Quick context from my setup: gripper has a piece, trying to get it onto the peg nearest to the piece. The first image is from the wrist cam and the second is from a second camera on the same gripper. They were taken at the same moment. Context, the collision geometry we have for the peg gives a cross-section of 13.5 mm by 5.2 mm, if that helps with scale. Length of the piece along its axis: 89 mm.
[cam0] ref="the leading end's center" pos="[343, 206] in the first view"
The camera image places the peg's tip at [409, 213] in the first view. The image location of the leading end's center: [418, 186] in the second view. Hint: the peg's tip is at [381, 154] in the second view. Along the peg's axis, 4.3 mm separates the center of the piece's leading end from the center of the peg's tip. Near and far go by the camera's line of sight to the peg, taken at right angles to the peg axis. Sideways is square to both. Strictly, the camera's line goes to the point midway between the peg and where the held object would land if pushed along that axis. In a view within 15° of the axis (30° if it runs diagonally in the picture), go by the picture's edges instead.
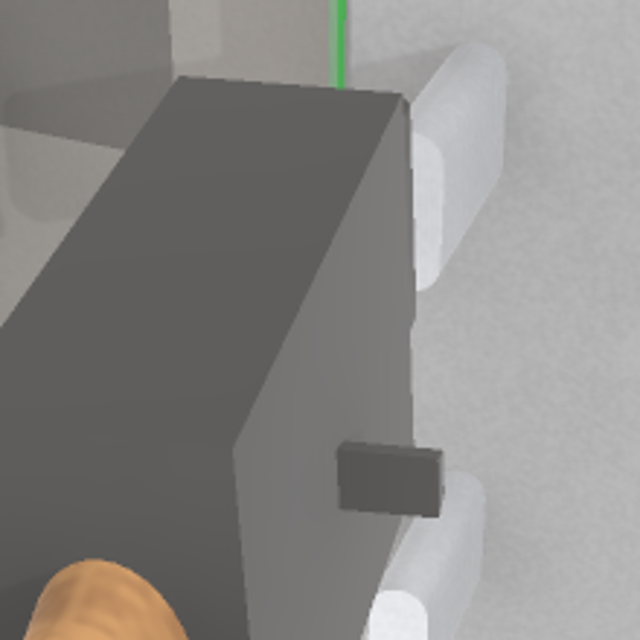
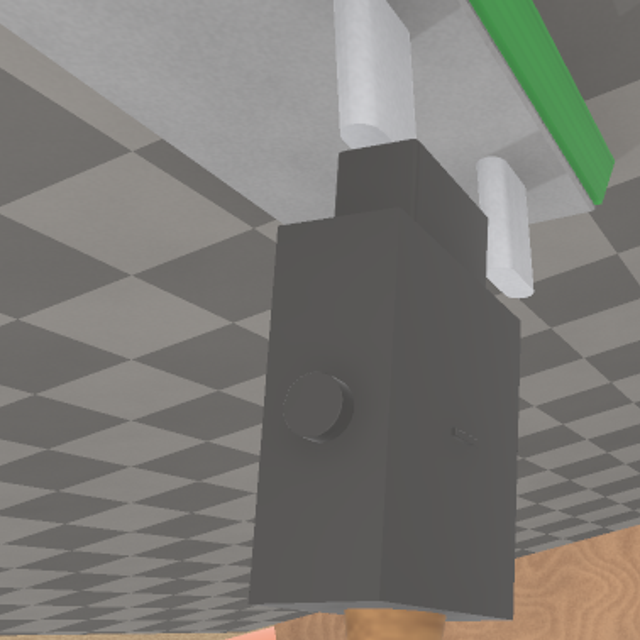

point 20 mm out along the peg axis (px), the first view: [326, 333]
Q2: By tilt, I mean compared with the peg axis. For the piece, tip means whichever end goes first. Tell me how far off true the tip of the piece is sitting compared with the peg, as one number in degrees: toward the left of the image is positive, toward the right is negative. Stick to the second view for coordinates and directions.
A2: -6°
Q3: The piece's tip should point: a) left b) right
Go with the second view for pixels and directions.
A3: a
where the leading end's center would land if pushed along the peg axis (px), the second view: [416, 155]
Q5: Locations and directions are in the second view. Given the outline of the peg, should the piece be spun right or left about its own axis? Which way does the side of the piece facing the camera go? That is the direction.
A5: right
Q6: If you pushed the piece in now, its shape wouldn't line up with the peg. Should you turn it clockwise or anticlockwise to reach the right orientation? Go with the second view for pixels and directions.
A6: Turn it clockwise.
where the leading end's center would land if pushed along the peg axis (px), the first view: [361, 183]
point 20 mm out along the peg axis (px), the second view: [389, 305]
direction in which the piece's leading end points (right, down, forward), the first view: [0.10, -0.54, 0.84]
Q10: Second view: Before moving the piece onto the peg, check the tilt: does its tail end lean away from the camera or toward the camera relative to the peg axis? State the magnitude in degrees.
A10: 0°
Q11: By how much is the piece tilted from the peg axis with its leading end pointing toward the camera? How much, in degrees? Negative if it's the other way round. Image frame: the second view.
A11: 0
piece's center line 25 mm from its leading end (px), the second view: [409, 376]
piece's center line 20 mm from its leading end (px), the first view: [276, 346]
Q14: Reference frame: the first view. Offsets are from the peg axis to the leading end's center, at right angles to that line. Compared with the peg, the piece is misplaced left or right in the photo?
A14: Left
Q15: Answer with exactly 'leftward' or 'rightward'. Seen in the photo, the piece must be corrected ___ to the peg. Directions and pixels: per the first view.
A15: rightward
